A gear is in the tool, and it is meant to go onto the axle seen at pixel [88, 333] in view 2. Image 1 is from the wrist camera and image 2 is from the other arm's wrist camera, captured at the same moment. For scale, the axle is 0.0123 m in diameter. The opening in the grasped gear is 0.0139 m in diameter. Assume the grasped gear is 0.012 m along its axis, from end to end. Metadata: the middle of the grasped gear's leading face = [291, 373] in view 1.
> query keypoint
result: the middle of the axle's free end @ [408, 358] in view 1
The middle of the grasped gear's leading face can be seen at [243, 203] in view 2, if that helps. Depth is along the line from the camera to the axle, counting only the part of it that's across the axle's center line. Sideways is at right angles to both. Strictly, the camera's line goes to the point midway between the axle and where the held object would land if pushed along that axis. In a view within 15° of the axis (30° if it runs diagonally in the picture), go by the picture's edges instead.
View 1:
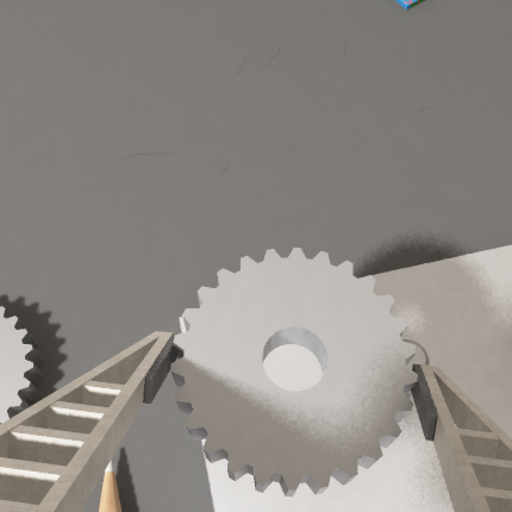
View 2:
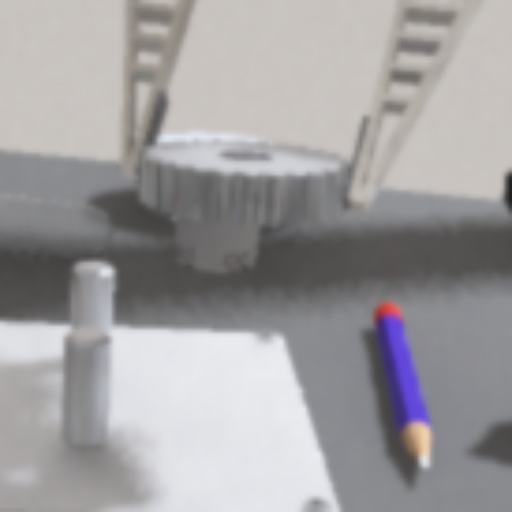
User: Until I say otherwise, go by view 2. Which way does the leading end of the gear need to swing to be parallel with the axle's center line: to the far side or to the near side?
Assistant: Far side
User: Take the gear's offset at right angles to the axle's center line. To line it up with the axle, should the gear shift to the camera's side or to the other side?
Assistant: the camera's side
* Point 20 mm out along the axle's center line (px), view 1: [423, 332]
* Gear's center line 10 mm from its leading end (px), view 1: [294, 361]
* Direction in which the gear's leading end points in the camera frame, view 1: [-0.04, 0.47, 0.88]
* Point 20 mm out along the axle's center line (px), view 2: [91, 257]
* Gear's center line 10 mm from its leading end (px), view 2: [245, 164]
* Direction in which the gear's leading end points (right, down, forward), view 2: [-0.06, 0.94, 0.33]
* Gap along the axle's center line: 0.0340 m
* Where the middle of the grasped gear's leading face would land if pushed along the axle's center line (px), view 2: [232, 331]
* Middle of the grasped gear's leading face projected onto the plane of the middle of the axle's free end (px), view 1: [287, 412]
